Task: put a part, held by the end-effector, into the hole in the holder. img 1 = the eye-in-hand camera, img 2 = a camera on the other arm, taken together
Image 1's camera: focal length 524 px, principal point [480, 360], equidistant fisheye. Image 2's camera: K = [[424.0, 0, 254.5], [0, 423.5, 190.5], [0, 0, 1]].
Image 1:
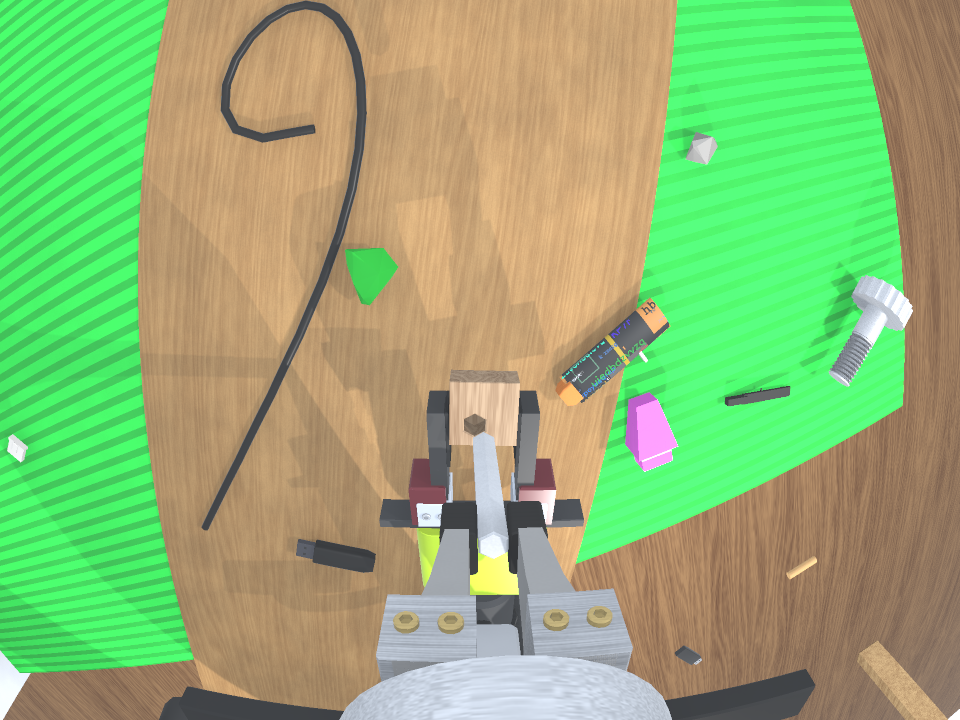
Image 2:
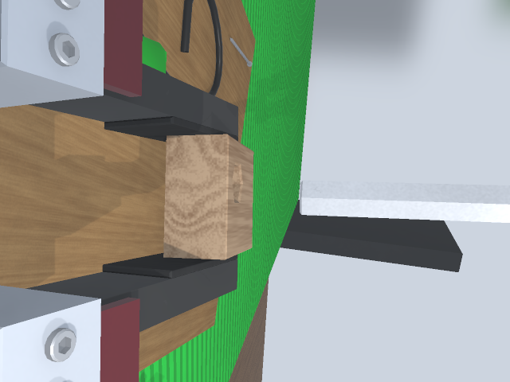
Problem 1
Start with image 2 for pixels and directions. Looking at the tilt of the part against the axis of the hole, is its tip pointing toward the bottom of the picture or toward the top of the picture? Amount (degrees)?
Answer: 1.2° up

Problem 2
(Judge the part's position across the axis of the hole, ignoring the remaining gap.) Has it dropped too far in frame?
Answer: Yes

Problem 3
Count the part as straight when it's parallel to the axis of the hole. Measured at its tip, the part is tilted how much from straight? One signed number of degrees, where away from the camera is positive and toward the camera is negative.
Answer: -2.0°

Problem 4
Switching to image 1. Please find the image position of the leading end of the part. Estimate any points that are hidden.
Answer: [483, 442]

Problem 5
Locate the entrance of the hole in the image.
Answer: [474, 425]

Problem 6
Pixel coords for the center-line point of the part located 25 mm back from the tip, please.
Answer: [486, 470]

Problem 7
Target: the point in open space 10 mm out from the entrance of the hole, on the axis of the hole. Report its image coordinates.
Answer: [474, 435]

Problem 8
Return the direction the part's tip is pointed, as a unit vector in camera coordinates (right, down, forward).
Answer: [-0.03, -0.27, 0.96]

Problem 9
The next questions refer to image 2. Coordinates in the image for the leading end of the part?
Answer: [300, 197]

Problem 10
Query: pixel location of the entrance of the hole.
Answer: [237, 183]

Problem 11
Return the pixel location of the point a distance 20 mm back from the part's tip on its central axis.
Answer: [381, 199]

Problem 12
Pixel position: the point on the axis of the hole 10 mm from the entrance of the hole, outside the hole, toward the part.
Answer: [275, 183]

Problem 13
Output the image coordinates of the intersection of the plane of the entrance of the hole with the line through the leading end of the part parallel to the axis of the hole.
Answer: [237, 196]

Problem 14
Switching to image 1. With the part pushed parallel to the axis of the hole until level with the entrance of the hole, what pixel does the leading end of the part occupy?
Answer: [482, 425]

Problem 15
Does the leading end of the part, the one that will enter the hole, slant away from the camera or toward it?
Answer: away

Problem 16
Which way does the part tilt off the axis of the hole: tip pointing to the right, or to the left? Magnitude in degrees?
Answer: 1.3° left

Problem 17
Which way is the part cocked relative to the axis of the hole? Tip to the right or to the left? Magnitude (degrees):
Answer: 1.3° left
